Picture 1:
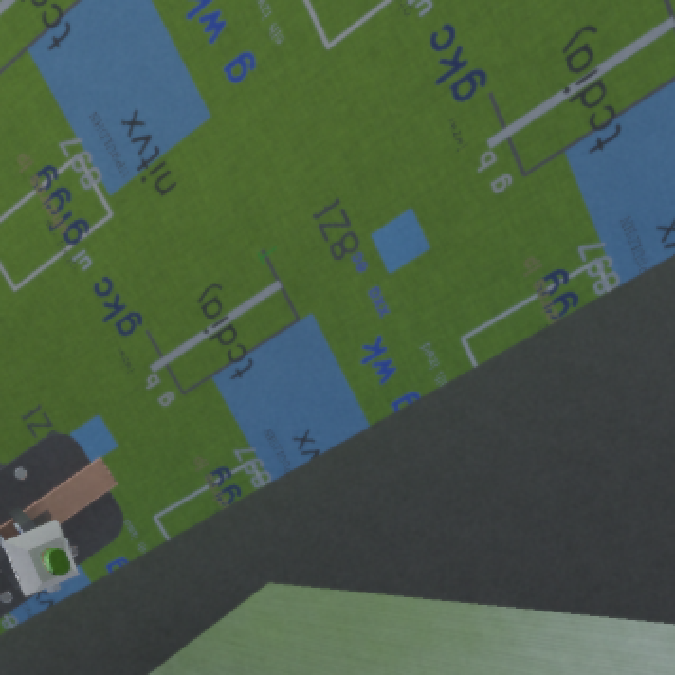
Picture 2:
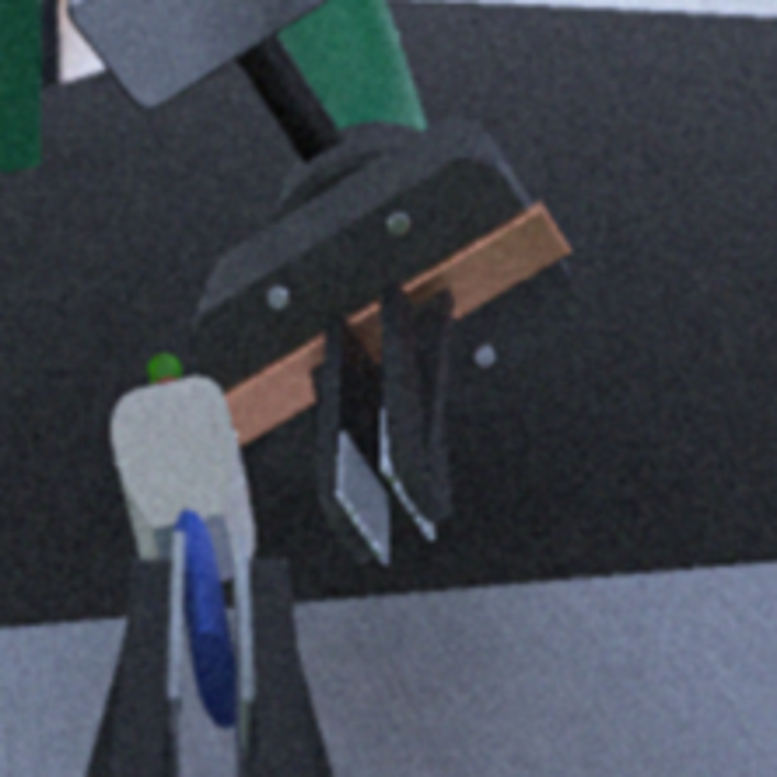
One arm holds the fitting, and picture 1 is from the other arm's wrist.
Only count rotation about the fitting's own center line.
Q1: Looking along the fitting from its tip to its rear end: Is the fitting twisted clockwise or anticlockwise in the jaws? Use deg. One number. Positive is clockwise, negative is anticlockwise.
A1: +12
